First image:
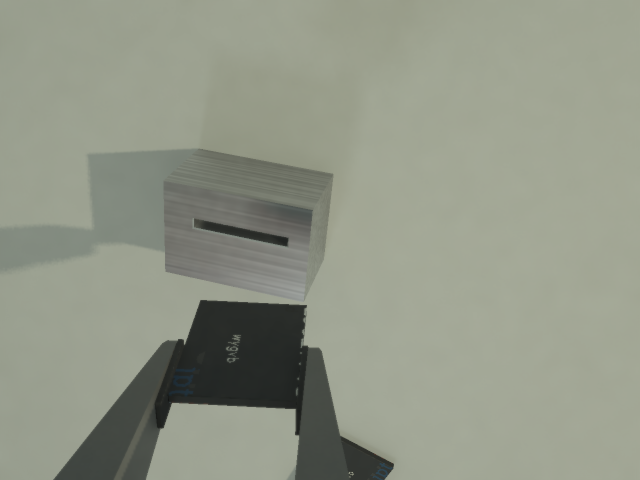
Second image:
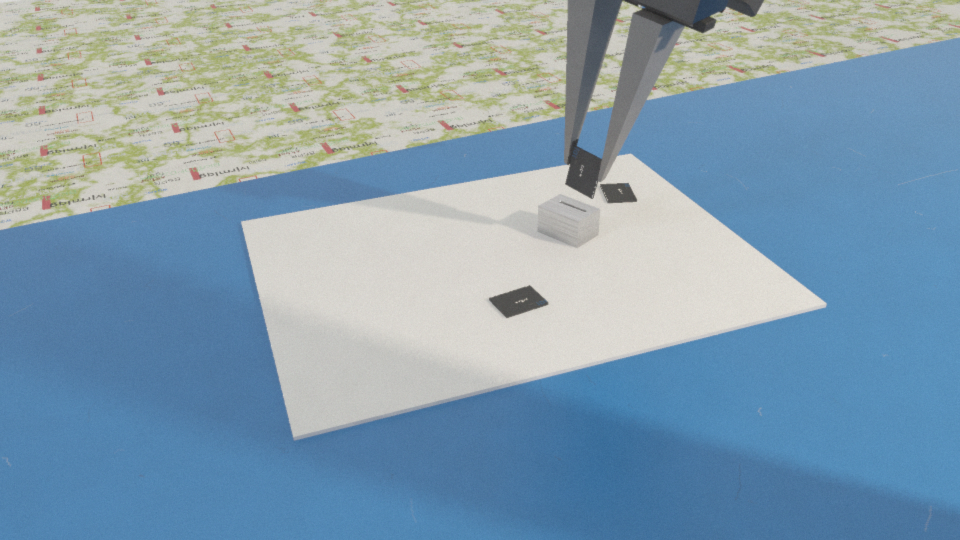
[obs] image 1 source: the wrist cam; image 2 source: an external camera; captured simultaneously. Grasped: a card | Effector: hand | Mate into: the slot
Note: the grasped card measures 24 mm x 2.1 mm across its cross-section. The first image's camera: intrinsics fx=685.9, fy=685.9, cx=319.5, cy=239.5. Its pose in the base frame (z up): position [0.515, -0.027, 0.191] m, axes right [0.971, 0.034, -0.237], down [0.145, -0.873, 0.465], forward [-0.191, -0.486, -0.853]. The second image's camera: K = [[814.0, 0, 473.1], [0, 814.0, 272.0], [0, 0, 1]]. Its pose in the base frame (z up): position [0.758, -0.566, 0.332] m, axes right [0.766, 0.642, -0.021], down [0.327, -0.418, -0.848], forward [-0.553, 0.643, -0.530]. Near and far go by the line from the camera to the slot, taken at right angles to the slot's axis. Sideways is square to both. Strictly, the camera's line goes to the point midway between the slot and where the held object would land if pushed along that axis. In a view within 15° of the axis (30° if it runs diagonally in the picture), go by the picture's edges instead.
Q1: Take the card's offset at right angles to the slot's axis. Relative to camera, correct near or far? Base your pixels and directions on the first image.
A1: Near
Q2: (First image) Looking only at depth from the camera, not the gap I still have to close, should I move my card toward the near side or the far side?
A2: Toward the near side.
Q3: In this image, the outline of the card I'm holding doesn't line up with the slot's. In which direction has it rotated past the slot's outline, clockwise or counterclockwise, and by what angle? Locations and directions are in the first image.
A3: Counterclockwise, 3.8°.
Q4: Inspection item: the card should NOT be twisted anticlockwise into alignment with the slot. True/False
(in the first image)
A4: True
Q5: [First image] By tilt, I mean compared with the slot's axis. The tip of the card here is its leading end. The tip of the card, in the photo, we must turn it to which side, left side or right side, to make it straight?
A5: right
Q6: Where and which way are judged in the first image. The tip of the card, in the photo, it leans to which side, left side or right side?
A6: left
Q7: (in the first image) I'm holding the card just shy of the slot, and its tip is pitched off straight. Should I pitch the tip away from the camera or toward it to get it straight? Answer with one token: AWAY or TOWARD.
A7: TOWARD
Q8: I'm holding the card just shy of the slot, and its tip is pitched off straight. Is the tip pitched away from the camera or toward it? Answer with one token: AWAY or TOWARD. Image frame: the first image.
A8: AWAY
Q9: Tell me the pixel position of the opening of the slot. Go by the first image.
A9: (239, 233)
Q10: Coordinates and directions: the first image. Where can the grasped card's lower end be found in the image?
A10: (253, 305)
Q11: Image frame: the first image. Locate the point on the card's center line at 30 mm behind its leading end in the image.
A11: (233, 395)
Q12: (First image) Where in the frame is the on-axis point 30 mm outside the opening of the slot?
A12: (191, 298)
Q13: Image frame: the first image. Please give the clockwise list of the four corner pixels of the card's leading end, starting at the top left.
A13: (200, 299), (306, 304), (306, 312), (201, 307)
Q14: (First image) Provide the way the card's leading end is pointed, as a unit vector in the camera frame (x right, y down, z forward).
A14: [0.04, -0.47, 0.88]
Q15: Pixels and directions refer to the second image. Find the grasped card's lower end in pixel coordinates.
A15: (579, 191)
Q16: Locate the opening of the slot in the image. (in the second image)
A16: (572, 206)
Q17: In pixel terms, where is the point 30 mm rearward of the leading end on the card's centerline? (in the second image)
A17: (588, 155)
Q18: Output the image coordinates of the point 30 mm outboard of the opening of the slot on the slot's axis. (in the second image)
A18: (574, 169)
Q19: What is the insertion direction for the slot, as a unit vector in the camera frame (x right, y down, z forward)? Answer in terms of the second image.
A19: [0.02, 0.85, 0.53]
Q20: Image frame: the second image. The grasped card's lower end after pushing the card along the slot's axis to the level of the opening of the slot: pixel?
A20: (577, 213)
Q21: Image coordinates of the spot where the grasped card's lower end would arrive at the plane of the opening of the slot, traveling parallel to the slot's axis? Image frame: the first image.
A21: (277, 265)
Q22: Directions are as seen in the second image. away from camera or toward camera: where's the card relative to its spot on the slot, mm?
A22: toward camera, 12 mm
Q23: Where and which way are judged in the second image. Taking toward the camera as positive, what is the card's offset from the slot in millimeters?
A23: 12 mm
